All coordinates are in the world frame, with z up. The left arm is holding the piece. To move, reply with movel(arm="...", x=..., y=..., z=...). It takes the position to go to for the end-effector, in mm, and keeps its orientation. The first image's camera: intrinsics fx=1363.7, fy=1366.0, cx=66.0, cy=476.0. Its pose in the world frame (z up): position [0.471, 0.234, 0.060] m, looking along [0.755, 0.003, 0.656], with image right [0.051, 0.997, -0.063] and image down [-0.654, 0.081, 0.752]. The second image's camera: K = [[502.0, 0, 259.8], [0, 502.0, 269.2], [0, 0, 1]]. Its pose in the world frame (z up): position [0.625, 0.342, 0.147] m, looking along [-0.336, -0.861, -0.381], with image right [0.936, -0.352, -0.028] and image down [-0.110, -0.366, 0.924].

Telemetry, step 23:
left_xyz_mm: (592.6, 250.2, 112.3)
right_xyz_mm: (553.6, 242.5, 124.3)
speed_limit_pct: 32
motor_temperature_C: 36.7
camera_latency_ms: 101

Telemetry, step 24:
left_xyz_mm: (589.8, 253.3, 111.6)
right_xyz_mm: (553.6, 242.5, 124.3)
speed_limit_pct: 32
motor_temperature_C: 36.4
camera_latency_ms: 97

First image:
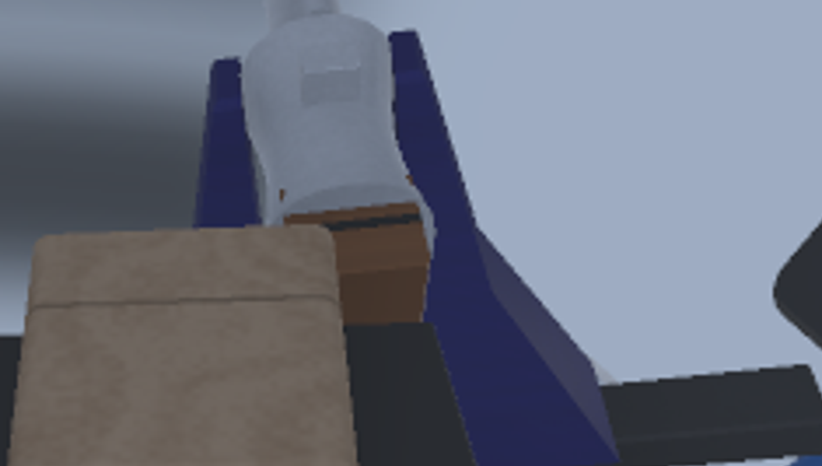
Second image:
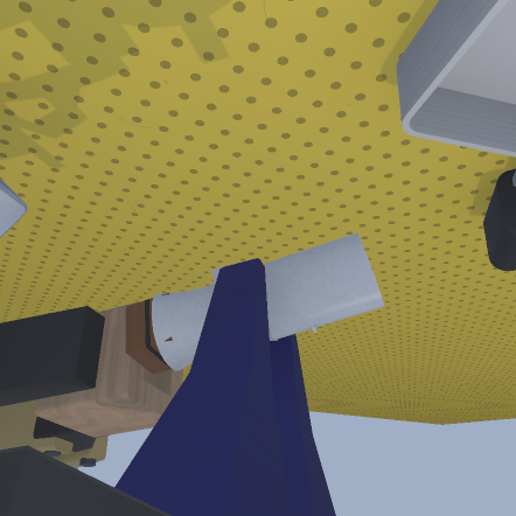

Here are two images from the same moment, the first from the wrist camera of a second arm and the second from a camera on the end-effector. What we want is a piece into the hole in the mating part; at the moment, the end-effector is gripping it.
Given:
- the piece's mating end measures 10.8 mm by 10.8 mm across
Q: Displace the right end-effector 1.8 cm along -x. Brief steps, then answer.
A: Now at (553.6, 242.5, 124.3)
Move by (-18.0, 0.0, 0.0)
x: 553.6 - 18.0 = 535.6
y: 242.5 + 0.0 = 242.5
z: 124.3 + 0.0 = 124.3
Answer: movel(arm="right", x=535.6, y=242.5, z=124.3)
